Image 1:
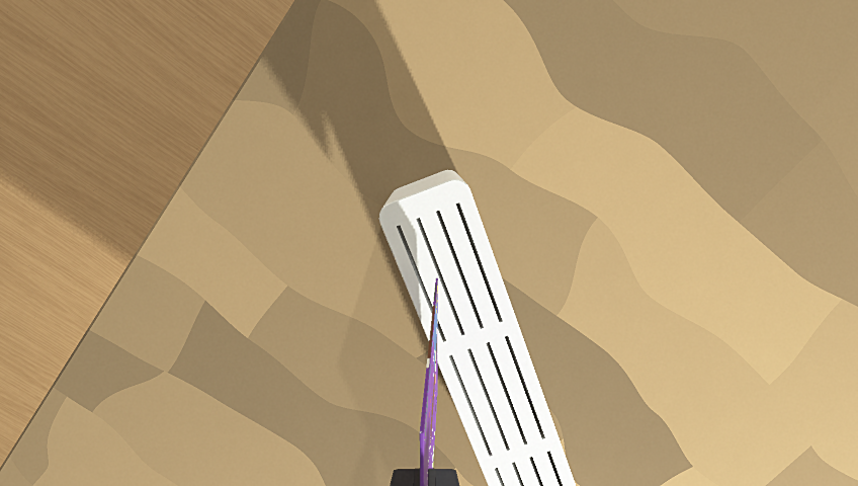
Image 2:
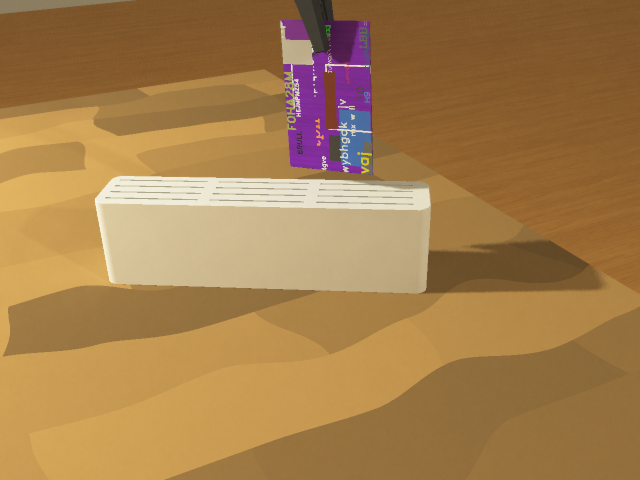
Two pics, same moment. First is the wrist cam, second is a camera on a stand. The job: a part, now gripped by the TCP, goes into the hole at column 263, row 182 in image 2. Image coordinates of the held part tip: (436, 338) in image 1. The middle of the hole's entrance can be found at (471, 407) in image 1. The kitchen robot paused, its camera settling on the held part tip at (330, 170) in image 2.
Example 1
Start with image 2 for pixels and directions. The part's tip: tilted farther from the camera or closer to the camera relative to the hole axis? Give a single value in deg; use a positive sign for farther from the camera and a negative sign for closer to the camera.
-4.7

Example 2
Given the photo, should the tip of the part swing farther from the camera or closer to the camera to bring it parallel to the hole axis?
farther

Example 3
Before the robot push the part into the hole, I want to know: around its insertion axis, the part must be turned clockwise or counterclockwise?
Counterclockwise

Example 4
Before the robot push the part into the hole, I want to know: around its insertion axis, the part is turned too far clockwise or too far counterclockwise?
Too far clockwise

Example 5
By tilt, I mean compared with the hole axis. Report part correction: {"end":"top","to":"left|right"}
{"end":"top","to":"right"}

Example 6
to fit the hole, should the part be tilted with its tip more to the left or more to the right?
left

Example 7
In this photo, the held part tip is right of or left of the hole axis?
right

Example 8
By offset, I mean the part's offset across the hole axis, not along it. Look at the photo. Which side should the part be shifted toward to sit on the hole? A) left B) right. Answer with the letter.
A

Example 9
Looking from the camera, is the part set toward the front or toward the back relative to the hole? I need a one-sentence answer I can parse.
It is set toward the front.

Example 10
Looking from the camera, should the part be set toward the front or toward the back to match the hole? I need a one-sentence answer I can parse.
It should be set toward the back.

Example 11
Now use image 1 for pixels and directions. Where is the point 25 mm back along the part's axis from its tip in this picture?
(434, 373)

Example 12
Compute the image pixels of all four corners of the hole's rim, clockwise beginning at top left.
(449, 357), (452, 356), (492, 454), (488, 455)

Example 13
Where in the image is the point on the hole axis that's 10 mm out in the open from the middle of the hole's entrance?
(473, 421)

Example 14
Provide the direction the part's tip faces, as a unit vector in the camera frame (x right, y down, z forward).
[0.06, -0.29, 0.95]

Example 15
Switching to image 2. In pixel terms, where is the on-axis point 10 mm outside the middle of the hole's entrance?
(262, 167)

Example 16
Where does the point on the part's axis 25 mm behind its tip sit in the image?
(328, 129)

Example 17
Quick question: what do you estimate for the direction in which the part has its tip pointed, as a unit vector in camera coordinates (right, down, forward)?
[0.05, 0.91, 0.40]

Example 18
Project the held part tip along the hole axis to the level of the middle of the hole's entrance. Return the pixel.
(330, 182)

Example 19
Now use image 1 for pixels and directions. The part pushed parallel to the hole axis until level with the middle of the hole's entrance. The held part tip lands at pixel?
(436, 330)

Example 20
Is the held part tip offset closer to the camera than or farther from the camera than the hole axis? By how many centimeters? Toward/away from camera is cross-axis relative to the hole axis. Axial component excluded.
3.89 cm closer

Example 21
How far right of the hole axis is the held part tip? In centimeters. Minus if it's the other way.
-1.13

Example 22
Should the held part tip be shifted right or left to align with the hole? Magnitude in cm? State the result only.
1.13 cm right
